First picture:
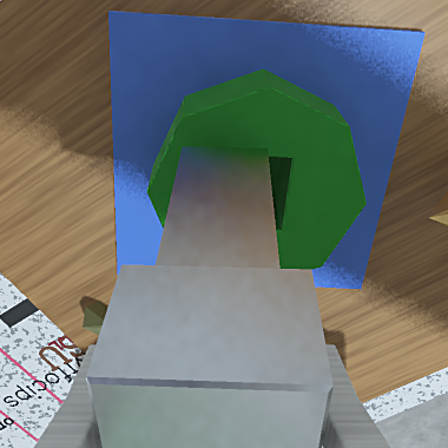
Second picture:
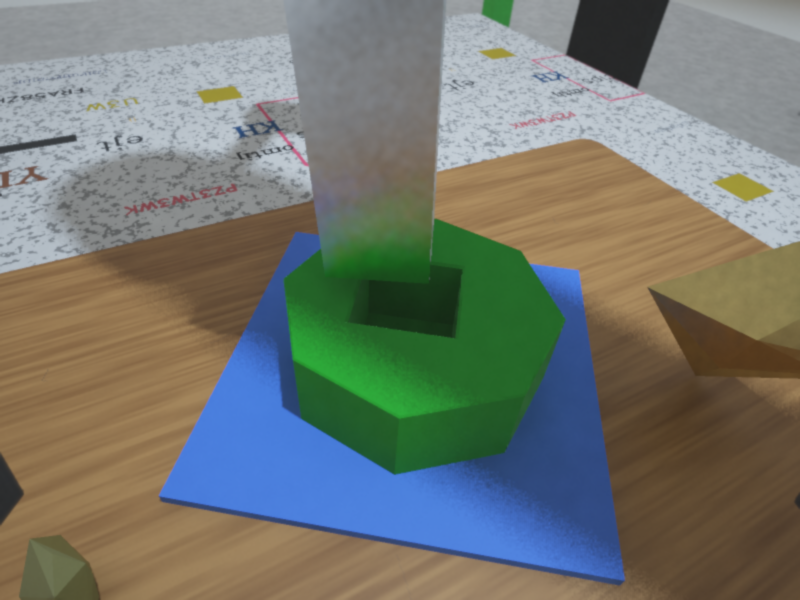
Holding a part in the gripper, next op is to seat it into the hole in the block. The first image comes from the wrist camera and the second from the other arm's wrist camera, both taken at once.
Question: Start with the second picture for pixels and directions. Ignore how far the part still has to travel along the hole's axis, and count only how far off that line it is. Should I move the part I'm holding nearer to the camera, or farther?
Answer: I should move it nearer.
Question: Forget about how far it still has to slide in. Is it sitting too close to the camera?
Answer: No
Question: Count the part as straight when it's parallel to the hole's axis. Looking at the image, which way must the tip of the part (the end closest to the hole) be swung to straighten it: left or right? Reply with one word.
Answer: left
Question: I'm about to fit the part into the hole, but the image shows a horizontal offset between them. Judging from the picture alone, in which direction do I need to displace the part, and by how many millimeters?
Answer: Right, 11 mm.
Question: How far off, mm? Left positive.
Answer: 11 mm
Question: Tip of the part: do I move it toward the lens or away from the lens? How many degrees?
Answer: Toward the lens, 3°
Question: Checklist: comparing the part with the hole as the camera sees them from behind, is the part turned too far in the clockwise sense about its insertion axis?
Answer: No
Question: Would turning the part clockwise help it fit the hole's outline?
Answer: Yes.
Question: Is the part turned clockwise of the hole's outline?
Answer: No.
